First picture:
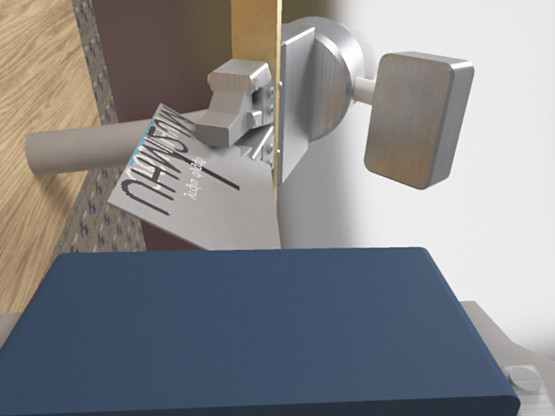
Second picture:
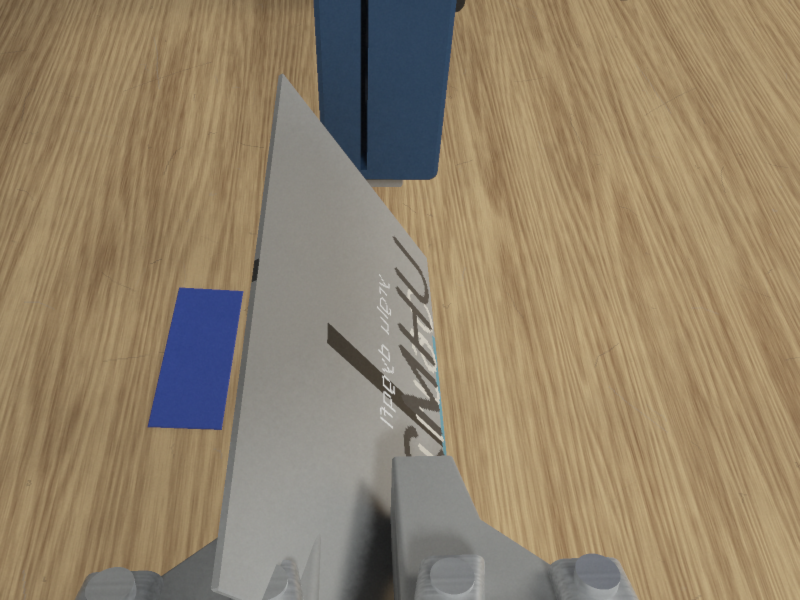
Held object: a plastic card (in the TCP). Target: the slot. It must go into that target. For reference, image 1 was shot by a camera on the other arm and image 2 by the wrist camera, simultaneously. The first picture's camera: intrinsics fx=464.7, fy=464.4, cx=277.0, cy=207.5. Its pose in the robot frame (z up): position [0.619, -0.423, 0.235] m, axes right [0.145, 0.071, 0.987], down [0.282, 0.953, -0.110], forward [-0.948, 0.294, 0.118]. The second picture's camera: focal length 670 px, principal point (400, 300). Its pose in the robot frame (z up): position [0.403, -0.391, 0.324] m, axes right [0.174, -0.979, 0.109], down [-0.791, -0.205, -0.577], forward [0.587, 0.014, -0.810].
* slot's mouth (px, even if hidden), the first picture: (222, 319)
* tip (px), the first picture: (201, 248)
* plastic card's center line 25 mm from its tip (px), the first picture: (207, 203)
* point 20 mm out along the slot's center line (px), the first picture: (225, 265)
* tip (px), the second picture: (362, 178)
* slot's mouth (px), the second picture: (364, 71)
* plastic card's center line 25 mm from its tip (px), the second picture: (364, 269)
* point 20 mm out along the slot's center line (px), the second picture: (365, 124)
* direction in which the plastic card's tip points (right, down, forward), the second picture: [-0.05, -0.76, 0.65]
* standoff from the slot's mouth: 29 mm
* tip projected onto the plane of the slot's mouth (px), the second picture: (361, 97)
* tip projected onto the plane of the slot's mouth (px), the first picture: (191, 322)
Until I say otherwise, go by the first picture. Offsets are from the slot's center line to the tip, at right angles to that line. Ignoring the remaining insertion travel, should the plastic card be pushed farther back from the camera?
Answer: No.
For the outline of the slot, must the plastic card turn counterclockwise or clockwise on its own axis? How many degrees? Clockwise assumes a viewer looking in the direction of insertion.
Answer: 32° clockwise
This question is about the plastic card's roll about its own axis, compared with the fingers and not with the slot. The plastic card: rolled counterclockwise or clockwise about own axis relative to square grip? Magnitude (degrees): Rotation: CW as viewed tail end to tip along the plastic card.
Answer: 32° counterclockwise
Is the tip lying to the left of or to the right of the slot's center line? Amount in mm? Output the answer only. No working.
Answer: 7 mm left
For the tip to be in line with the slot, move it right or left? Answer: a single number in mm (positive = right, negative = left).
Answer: 7
